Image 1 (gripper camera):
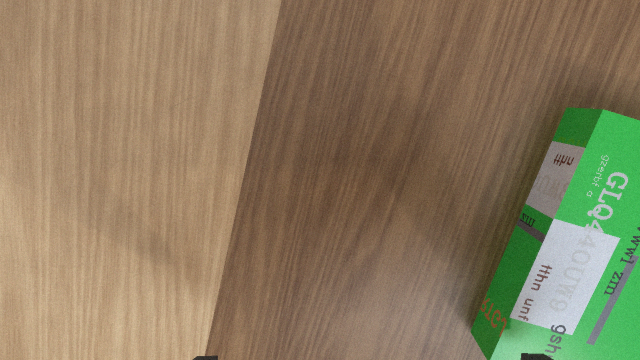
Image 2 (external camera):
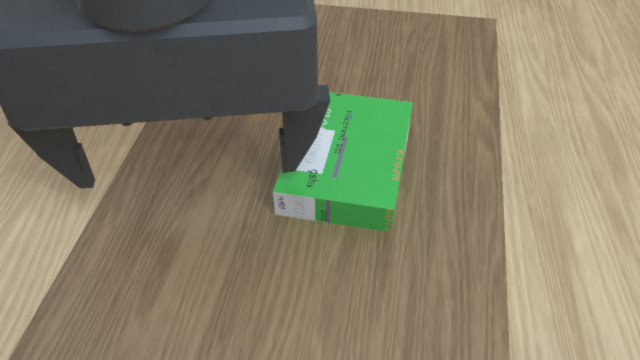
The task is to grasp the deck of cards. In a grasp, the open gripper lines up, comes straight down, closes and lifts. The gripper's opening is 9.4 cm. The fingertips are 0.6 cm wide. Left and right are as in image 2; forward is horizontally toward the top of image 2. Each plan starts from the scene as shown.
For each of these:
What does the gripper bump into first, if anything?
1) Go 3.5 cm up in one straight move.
Nothing
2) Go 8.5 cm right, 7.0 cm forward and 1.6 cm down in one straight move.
The deck of cards
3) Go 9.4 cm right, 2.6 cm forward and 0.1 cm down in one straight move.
Nothing
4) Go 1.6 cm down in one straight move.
The deck of cards
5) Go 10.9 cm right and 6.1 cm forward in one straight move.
Nothing
